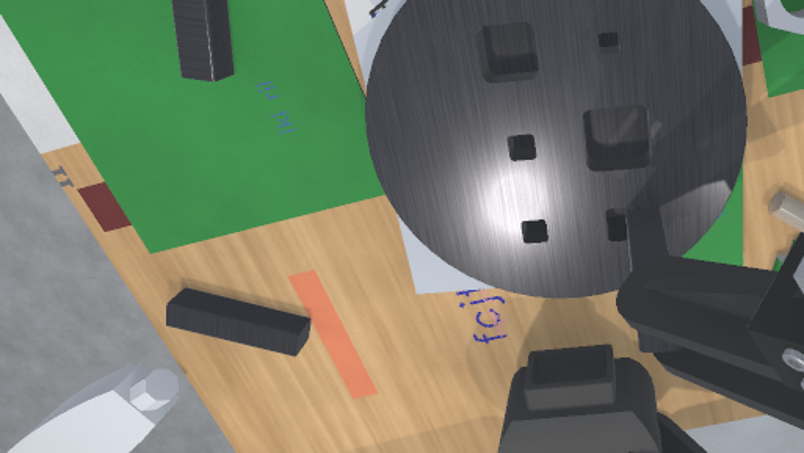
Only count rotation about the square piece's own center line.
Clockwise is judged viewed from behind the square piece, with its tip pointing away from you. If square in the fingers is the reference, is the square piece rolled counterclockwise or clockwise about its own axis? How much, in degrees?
clockwise, 27 degrees

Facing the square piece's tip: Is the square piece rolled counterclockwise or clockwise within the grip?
counterclockwise

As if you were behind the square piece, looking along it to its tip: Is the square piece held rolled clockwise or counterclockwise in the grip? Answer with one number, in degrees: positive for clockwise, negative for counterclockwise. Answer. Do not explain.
27
